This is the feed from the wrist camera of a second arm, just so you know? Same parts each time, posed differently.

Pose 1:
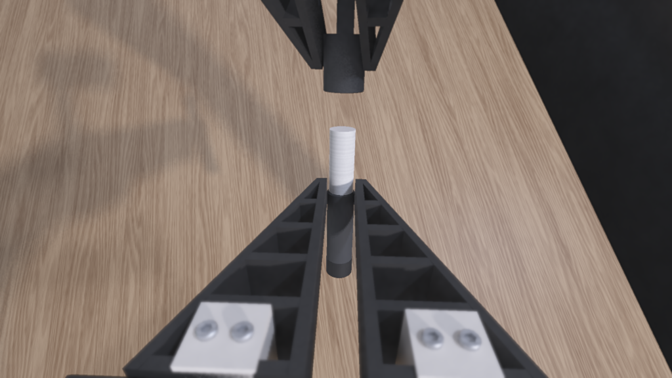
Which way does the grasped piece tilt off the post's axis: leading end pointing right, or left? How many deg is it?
0 degrees
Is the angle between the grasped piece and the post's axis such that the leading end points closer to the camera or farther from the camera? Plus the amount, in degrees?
0 degrees

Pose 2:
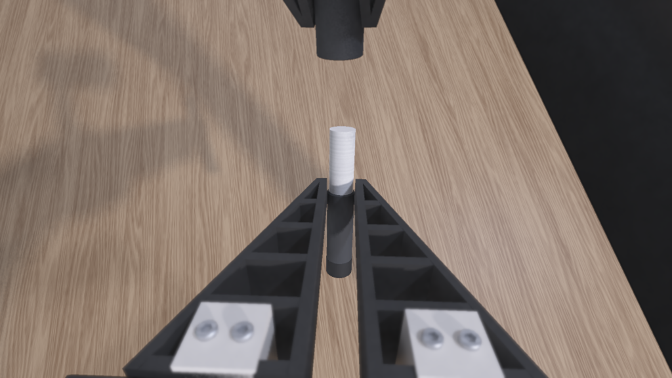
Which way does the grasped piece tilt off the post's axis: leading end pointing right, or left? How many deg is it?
1 degree right
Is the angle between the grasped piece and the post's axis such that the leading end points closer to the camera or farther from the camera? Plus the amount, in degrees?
12 degrees farther

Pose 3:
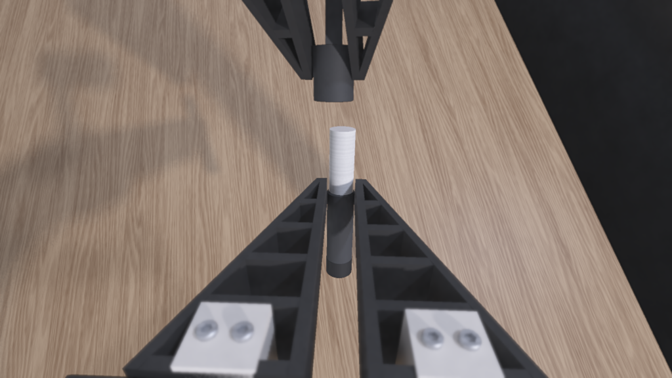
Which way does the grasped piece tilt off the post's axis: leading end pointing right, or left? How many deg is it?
1 degree right
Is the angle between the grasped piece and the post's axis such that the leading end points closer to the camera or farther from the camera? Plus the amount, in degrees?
3 degrees closer
